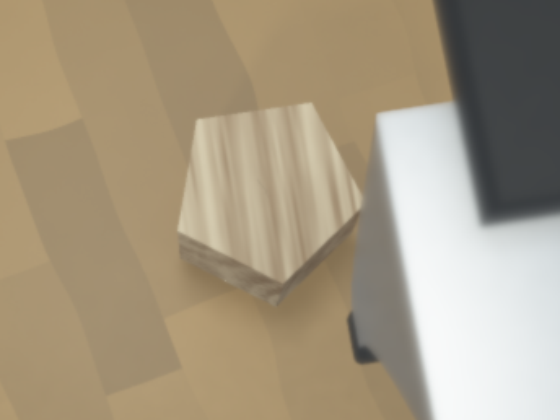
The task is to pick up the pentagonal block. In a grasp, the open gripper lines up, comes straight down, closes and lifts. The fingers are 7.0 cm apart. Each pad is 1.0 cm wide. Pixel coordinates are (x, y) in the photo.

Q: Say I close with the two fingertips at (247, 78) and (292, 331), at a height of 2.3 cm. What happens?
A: It's held firmly, and lifts cleanly.
